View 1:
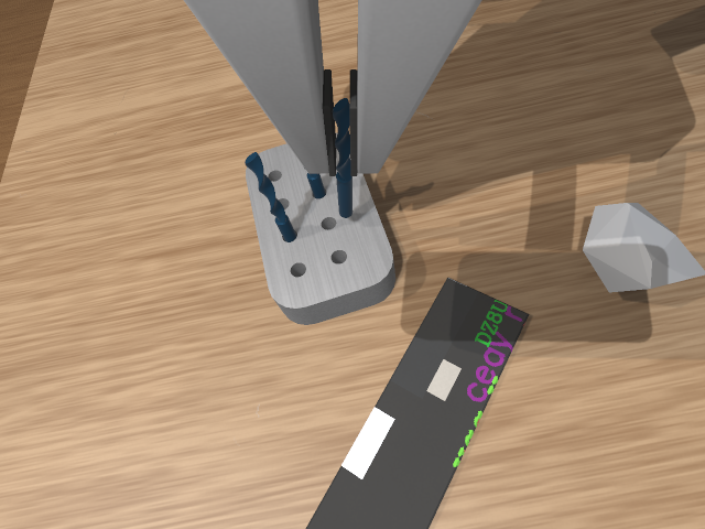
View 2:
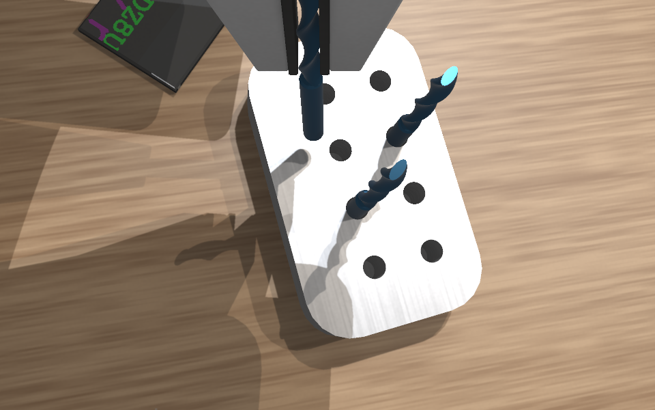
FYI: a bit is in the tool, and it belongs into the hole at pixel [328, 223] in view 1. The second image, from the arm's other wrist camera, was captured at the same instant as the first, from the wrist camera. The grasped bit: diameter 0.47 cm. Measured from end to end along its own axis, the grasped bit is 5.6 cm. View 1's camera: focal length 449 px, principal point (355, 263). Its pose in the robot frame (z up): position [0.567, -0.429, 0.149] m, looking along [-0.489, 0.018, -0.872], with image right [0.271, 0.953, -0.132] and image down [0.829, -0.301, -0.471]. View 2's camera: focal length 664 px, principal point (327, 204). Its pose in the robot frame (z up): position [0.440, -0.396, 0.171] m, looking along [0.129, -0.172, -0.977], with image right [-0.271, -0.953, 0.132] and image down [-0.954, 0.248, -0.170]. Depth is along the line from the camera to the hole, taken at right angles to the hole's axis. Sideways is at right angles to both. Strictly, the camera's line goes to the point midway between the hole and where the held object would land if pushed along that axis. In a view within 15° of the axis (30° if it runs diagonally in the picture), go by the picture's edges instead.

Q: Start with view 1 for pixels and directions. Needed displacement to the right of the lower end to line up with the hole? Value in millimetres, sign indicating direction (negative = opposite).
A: -7
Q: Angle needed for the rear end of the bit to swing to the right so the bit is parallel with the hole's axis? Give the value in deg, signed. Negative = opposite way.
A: -5
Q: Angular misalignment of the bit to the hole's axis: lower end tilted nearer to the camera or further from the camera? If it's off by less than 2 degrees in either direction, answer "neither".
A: Further
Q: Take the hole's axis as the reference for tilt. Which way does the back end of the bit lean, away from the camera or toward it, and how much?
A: Toward the camera, 11 degrees.
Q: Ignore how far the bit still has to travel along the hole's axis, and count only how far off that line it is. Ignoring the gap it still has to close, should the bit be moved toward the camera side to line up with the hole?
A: No
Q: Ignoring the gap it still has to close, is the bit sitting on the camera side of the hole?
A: Yes
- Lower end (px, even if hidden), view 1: (345, 212)
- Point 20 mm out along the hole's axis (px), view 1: (317, 189)
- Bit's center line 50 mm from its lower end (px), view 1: (341, 120)
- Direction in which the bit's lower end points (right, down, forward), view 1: [0.00, 0.33, 0.94]
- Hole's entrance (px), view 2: (340, 150)
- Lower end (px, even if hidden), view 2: (313, 132)
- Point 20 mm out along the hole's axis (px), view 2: (354, 126)
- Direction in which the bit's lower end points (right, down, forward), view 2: [0.00, 0.33, 0.94]
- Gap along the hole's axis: 8 mm
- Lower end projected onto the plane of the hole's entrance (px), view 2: (309, 142)
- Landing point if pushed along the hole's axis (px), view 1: (349, 225)
